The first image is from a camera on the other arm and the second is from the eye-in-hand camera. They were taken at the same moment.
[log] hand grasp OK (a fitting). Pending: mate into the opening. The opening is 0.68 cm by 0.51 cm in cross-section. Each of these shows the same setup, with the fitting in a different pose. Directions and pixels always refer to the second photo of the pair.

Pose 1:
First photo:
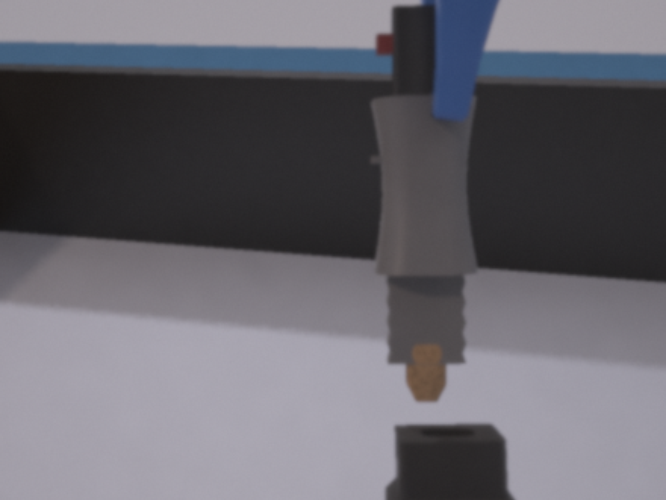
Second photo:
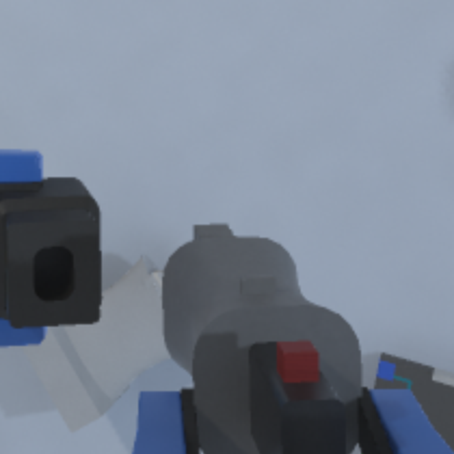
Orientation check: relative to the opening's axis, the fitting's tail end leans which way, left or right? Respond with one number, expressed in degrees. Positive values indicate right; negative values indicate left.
-5.4
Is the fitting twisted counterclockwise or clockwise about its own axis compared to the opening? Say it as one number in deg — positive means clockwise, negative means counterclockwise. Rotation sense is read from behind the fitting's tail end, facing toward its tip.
-0.2
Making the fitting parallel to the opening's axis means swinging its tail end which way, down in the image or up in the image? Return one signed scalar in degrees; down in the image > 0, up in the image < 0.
-0.7
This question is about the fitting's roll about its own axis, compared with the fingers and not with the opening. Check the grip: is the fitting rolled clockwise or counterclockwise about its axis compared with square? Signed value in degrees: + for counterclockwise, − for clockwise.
0.0
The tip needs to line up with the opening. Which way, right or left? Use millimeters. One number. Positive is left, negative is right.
+19.2
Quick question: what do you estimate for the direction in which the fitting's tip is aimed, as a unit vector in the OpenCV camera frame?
[-0.03, -0.03, 1.00]

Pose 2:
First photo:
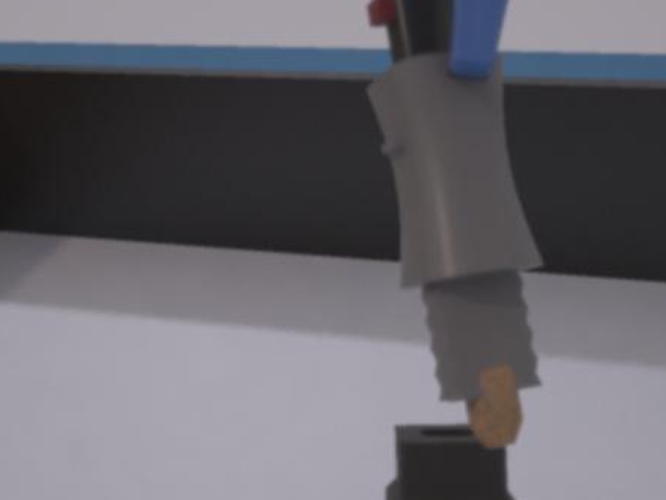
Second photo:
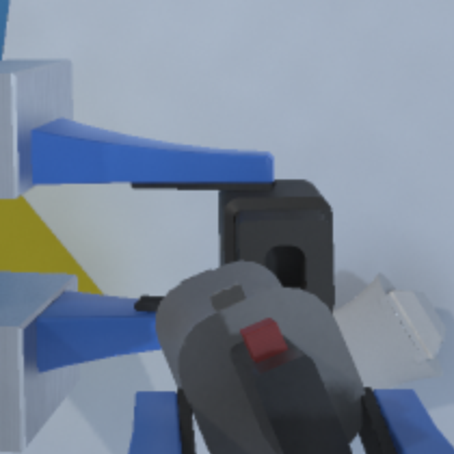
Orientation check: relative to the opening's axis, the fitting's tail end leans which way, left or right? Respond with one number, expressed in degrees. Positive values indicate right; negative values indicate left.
+4.7
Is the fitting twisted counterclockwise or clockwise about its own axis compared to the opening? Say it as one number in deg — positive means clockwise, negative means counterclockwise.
-21.0
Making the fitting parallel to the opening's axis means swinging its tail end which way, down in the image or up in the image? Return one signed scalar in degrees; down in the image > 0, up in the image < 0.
+7.7
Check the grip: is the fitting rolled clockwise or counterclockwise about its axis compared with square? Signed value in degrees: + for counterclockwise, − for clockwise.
+21.2
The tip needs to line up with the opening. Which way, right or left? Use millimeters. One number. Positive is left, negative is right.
-9.7
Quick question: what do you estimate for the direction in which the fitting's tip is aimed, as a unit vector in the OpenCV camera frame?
[-0.01, 0.13, 0.99]
